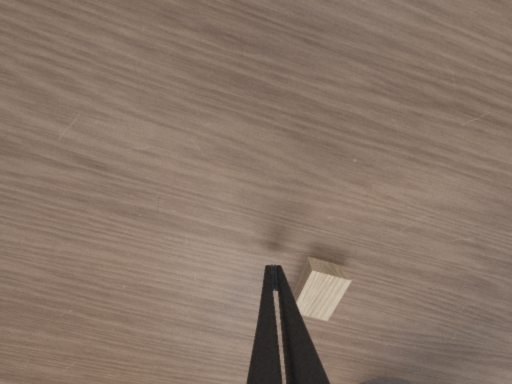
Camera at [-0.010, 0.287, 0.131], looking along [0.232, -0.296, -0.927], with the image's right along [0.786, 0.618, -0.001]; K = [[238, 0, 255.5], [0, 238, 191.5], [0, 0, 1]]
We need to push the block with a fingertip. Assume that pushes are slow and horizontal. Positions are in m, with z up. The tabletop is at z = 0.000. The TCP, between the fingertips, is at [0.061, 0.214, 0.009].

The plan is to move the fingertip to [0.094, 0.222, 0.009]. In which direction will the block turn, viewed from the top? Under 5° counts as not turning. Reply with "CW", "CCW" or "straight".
CW

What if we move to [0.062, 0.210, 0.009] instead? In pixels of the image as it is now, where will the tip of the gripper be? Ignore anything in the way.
[269, 272]

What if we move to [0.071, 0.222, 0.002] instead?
[291, 260]

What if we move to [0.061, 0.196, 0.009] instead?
[255, 285]

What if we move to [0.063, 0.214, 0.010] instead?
[275, 270]

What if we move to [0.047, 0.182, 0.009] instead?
[224, 287]
